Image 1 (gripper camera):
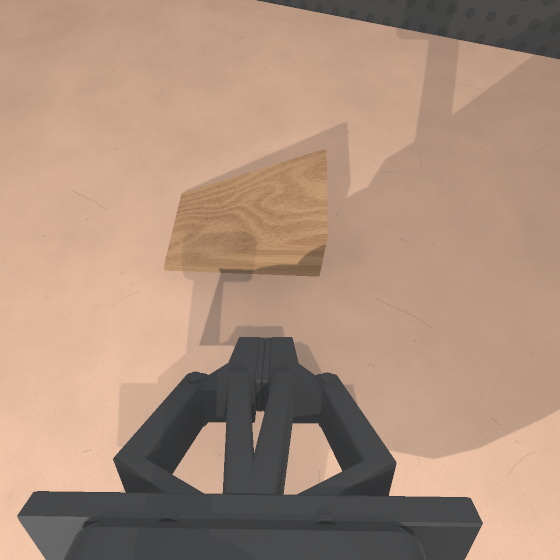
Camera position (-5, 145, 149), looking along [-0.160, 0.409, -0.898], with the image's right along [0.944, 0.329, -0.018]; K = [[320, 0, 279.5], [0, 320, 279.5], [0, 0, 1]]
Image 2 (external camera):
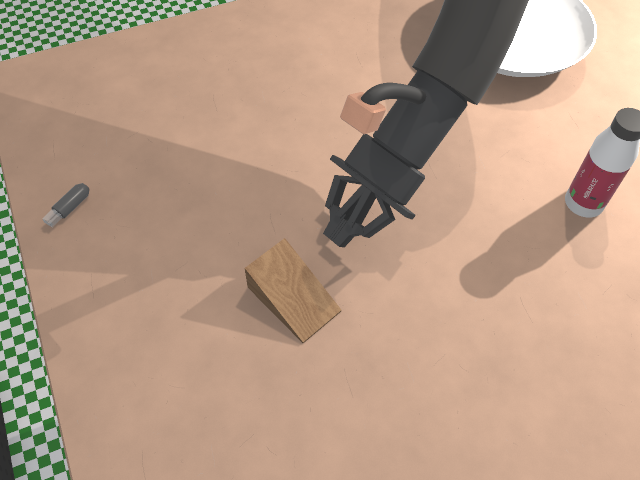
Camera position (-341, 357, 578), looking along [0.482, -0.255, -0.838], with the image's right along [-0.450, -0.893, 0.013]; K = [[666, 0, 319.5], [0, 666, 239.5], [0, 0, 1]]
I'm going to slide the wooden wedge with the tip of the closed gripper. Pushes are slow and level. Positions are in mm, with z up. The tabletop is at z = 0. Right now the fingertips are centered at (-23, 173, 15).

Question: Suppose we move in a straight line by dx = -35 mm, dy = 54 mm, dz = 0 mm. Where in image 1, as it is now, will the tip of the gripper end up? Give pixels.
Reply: (238, 229)

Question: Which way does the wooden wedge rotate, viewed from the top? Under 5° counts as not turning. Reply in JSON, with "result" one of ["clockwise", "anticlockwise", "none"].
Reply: {"result": "clockwise"}
